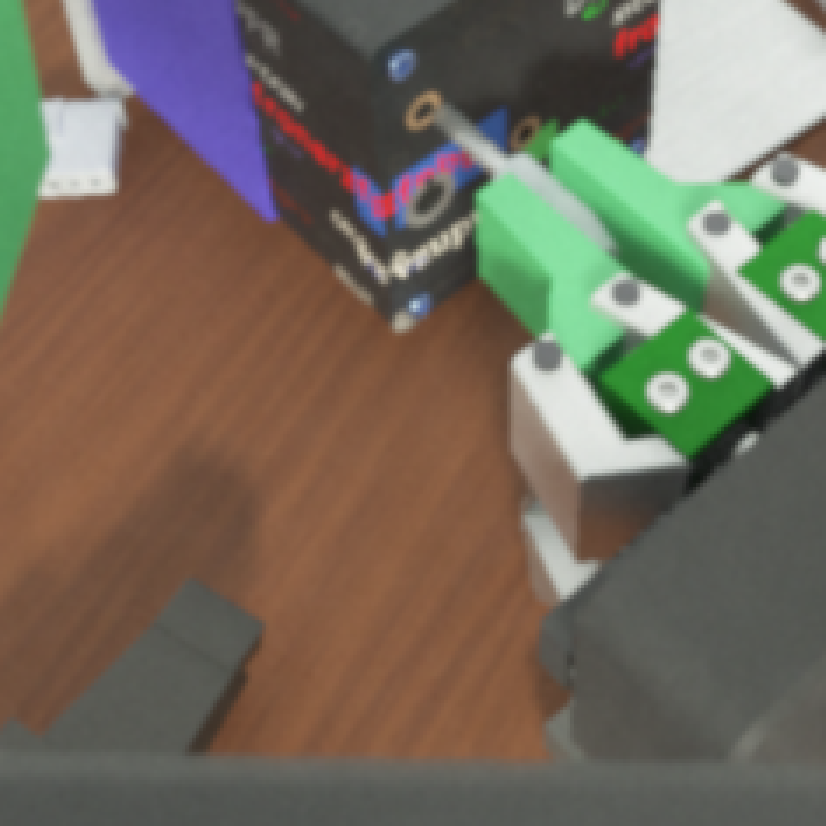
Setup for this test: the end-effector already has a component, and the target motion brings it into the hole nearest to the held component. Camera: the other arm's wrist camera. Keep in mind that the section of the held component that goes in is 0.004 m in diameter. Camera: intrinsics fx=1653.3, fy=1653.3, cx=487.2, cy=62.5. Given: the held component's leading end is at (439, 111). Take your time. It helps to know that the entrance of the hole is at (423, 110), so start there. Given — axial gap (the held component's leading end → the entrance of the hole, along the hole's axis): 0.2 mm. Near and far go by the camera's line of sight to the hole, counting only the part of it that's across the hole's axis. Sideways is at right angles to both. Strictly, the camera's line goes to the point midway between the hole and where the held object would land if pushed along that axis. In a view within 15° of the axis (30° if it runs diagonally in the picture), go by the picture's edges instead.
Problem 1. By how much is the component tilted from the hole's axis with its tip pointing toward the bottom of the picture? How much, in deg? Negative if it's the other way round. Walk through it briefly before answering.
Tip at (439, 111)
10 mm back along its center line: (478, 146)
If it were straight, that would be at (479, 144)
The difference has a component of 1.9 px toward the bottom of the picture
At about 6.21 px/mm, that's 1.9 / 6.21 = 0.3 mm
Its rear end leans asin(0.3 / 10) = 2° that way, so its tip points toward the top of the picture
Answer: -2

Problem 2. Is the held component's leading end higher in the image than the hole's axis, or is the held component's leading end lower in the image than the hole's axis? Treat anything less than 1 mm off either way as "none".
higher

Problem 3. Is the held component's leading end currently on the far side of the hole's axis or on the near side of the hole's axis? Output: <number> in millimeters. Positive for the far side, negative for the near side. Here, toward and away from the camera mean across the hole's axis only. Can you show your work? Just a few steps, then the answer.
Tip at (439, 111), hole at (423, 110)
Gap along the axis ≈ 0.2 mm
Pushed straight in, it lands at (438, 110)
Its miss has a component of 11.1 px to the far side
Scale that way ≈ 3.3 px/mm
Offset = 11.1 / 3.3 = 3.4 mm
Answer: +3.4
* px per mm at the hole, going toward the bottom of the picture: 6.2
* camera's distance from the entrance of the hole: 26.9 cm
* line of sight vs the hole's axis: 57°
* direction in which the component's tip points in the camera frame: [-0.65, -0.55, 0.53]
